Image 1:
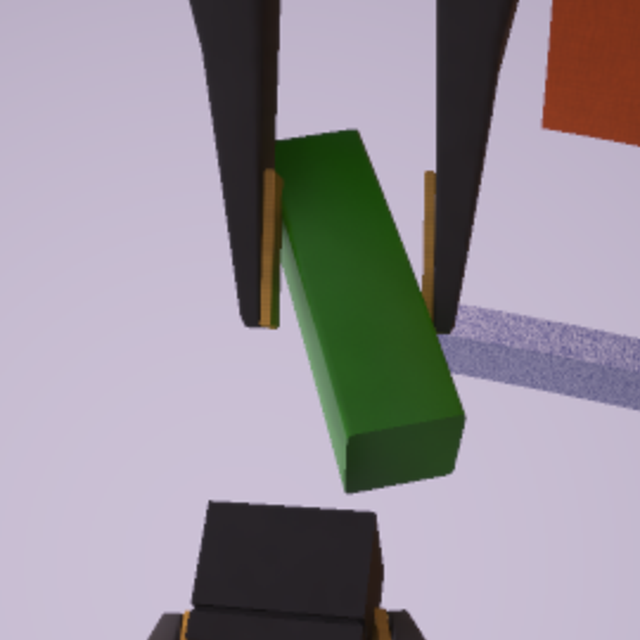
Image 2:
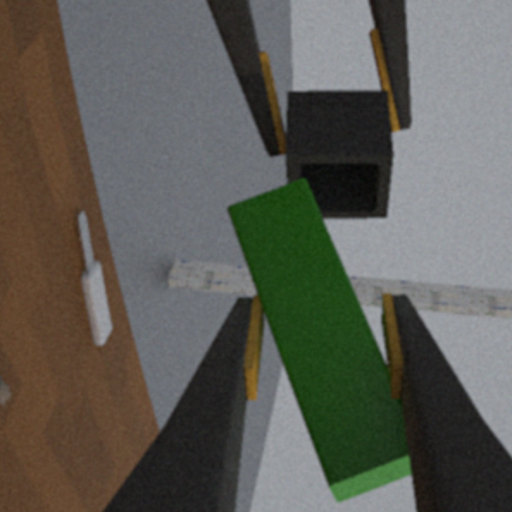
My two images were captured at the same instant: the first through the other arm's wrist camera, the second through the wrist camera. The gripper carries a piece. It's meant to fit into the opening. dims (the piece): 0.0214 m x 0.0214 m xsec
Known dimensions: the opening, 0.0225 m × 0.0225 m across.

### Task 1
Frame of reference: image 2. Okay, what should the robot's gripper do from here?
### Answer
Swing the piece's tail end 19.8 deg to the left, pivoting on its tip. Twist it 6.6 deg clockwise, as seen from its tail end. Move the piece 18.0 mm to the right and 6.9 mm further from the camera. Then slide it straight in.
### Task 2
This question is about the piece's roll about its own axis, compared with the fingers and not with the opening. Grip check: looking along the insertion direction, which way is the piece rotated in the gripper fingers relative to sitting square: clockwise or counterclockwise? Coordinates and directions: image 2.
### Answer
Counterclockwise
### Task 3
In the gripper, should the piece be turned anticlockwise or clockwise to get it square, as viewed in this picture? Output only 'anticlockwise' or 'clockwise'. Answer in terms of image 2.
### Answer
clockwise
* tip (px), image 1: (403, 456)
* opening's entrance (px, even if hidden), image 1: (301, 538)
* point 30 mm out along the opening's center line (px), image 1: (320, 396)
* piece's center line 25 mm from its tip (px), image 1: (369, 346)
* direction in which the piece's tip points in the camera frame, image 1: [0.18, 0.89, -0.41]
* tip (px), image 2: (272, 214)
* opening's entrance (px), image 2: (339, 188)
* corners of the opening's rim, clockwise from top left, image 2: (297, 163), (380, 163), (376, 212), (300, 212)
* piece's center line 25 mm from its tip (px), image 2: (303, 292)
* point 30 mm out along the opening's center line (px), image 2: (340, 279)
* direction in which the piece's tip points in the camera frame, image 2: [-0.33, -0.81, 0.49]
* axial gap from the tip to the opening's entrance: 14.3 mm
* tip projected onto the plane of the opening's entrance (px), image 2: (274, 172)
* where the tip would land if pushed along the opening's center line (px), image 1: (396, 529)
